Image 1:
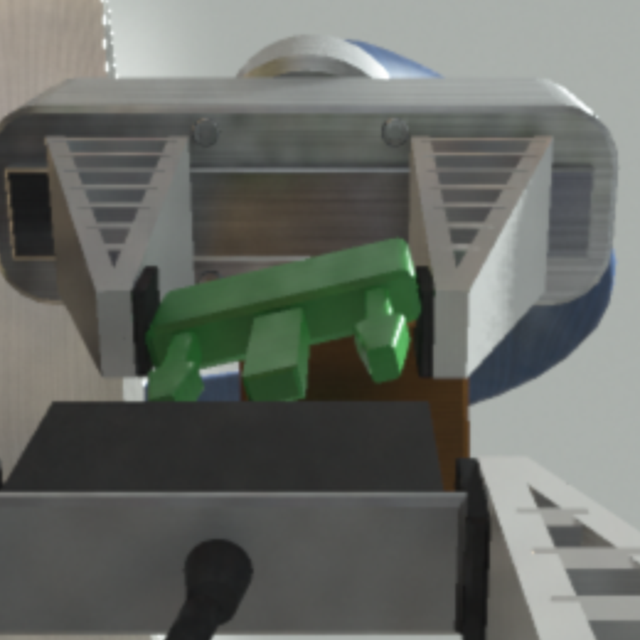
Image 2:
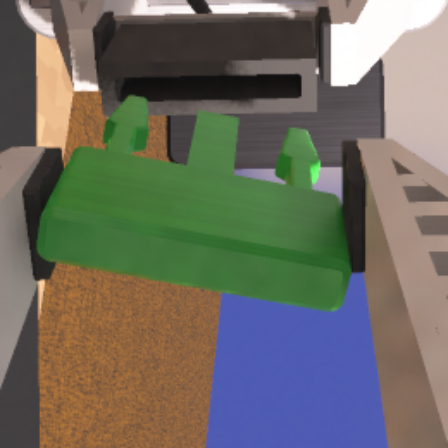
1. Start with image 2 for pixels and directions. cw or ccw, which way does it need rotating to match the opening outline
ccw
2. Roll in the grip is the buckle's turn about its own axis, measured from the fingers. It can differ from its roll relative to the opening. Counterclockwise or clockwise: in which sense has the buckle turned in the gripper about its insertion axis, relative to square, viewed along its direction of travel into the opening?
Clockwise
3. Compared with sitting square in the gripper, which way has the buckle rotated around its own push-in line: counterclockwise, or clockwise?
It has rotated clockwise, by 13 degrees.
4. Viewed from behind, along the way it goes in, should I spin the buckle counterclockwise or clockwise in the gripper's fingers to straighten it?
counterclockwise
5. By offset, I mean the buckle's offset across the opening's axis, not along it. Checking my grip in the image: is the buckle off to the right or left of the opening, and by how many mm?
Right, 2 mm
